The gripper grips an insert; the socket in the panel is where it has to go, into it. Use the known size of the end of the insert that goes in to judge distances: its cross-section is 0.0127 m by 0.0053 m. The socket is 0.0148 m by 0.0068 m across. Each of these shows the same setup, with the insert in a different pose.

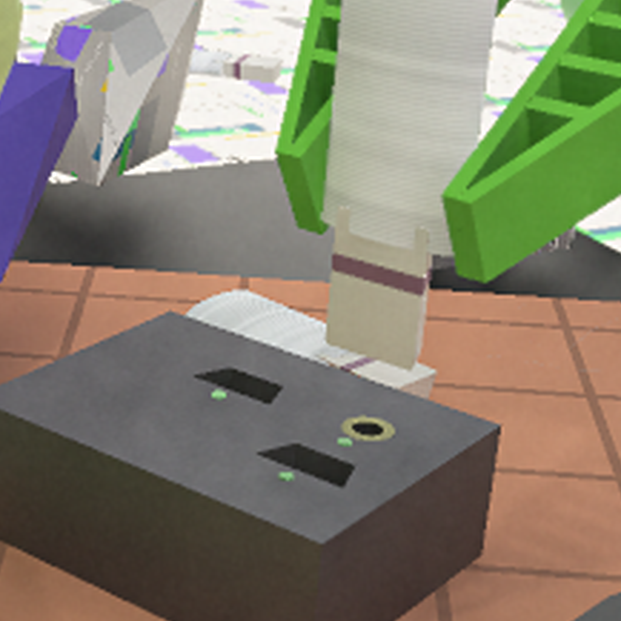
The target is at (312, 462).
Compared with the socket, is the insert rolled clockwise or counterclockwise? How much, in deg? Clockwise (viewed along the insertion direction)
counterclockwise, 2 degrees

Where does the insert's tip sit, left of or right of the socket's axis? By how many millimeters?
right, 7.2 mm
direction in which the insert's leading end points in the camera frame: [-0.04, 0.89, 0.45]

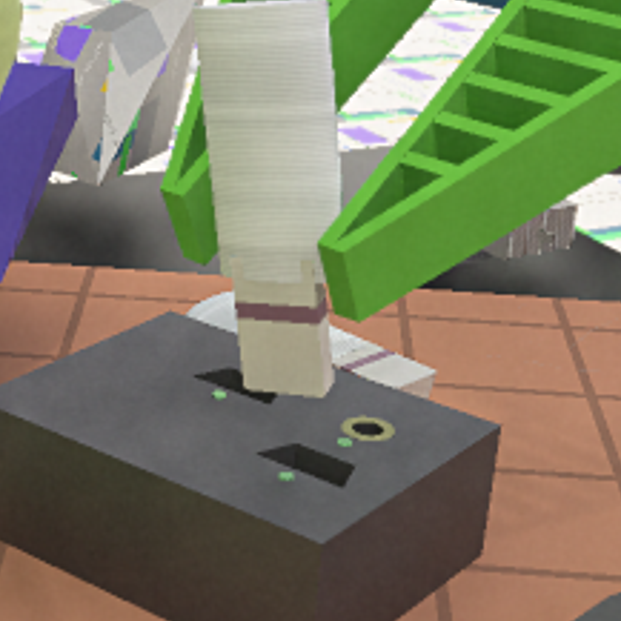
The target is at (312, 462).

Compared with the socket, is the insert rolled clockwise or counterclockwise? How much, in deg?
counterclockwise, 3 degrees

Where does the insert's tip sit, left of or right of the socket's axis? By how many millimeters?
left, 3.3 mm
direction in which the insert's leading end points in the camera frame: [0.12, 0.94, 0.32]

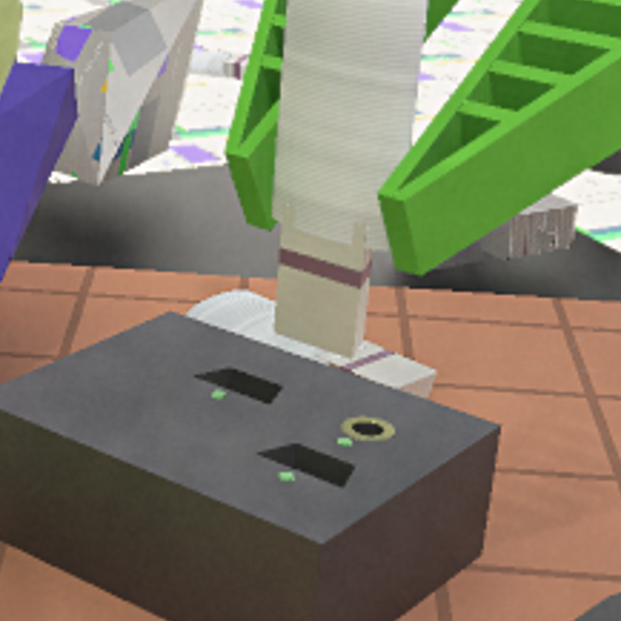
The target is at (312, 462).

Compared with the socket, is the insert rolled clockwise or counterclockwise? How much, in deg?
0 degrees

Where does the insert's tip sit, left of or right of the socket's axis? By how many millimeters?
0.0 mm
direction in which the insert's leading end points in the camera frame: [-0.04, 0.89, 0.45]

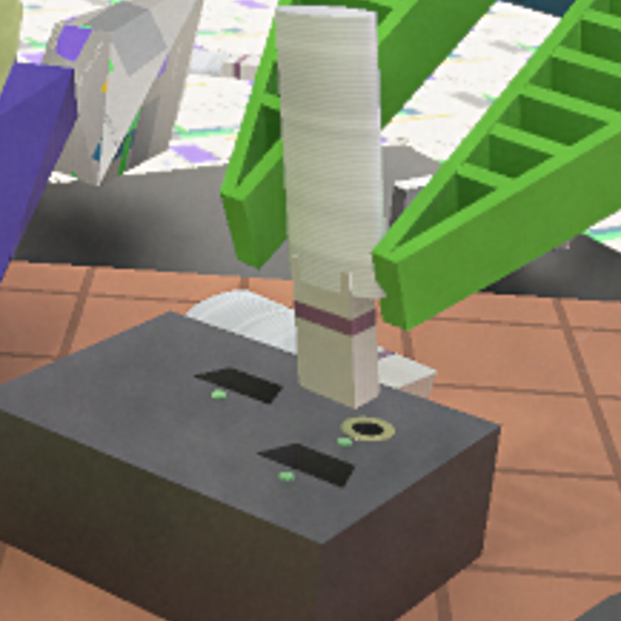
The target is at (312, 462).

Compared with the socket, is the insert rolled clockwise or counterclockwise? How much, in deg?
clockwise, 20 degrees

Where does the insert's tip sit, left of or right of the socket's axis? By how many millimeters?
right, 3.2 mm
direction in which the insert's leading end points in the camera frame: [0.09, 0.93, 0.36]
